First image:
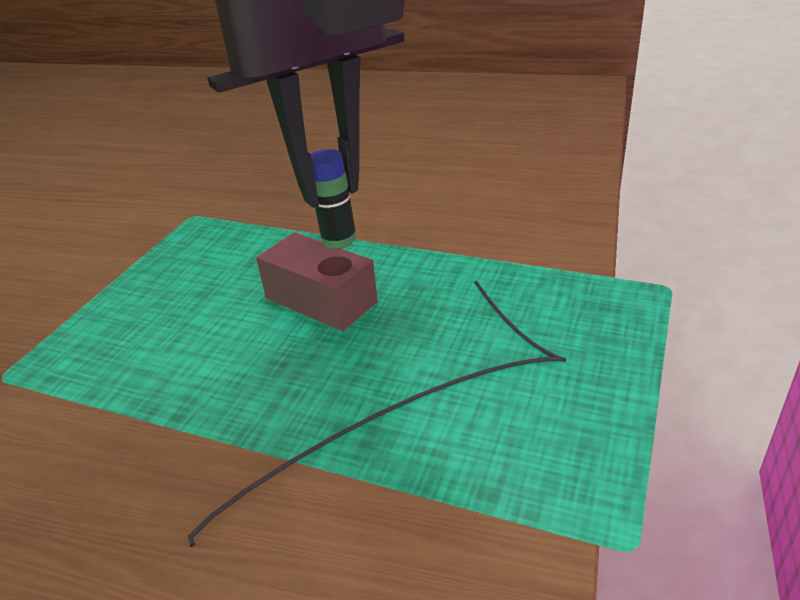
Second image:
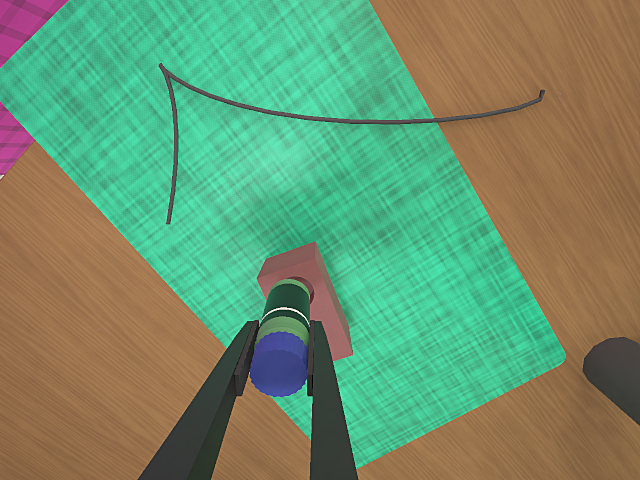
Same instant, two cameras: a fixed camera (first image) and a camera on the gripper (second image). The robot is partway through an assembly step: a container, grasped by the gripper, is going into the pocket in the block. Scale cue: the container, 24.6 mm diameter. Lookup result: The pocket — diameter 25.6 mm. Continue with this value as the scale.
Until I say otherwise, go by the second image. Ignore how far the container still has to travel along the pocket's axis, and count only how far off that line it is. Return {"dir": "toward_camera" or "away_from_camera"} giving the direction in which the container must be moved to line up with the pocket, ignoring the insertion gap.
{"dir": "away_from_camera"}

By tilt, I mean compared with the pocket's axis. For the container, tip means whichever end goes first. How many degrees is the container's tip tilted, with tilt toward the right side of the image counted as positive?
-2°

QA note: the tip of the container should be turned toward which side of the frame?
Right

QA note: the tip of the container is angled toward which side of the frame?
Left

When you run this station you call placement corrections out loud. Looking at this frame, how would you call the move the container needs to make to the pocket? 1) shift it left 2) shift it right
2

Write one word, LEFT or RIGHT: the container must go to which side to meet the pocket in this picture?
RIGHT

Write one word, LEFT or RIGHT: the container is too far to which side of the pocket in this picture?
LEFT
